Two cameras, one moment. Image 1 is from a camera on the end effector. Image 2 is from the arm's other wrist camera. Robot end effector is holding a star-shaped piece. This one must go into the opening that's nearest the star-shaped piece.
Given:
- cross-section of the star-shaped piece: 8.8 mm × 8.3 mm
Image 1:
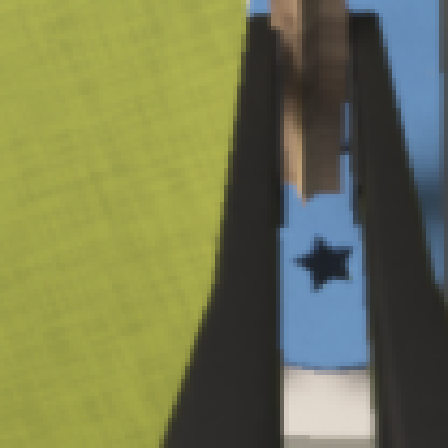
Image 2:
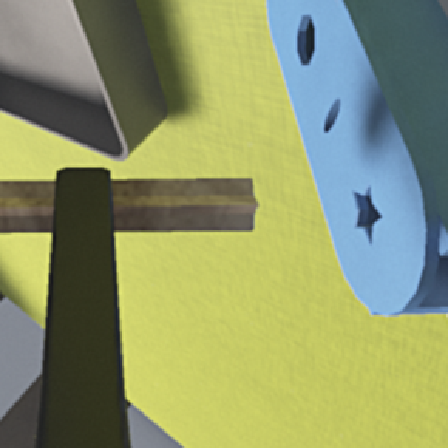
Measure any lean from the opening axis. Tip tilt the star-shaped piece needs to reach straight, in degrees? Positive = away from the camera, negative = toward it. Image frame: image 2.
-2°
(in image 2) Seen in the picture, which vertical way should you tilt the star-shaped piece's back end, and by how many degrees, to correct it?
Down, 2°
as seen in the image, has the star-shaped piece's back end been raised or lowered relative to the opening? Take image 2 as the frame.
it's been raised.
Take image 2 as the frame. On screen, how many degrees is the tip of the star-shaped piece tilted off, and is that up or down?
2°, down
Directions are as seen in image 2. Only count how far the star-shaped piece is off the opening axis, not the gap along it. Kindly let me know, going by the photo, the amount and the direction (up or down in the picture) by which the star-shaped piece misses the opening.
Up, 2.0 mm
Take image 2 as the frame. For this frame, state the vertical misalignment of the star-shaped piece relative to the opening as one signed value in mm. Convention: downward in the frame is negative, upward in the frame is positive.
+2.0 mm
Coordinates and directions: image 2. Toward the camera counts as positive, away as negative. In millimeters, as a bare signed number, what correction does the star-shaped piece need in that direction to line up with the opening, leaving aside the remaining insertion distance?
2.6
